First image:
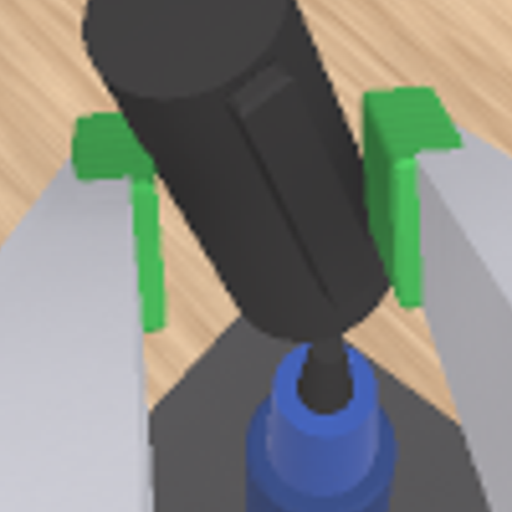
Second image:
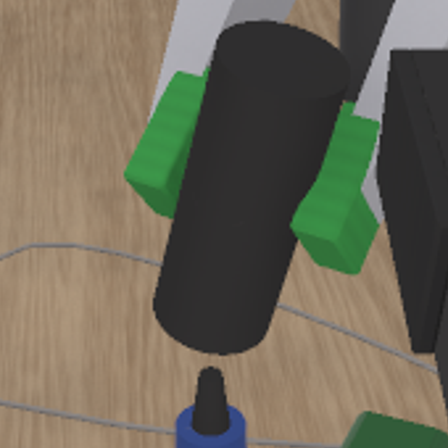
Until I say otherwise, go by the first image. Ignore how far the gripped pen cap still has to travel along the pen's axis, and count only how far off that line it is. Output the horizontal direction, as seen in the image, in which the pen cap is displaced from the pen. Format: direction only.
left
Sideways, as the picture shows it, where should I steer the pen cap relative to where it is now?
Further right
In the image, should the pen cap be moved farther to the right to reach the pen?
Yes
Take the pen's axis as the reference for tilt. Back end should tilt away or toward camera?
away
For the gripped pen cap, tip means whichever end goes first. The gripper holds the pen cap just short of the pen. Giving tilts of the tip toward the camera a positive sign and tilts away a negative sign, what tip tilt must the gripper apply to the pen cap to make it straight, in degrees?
+2°
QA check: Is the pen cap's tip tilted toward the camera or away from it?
The tip is tilted 2° away from the camera.
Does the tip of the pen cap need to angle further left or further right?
Further left
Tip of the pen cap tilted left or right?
Right
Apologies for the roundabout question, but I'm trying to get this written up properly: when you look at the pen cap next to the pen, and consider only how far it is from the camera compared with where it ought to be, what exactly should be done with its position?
Move it closer to the camera
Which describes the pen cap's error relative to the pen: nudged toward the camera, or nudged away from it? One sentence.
It's nudged away from the camera.
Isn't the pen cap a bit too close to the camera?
No
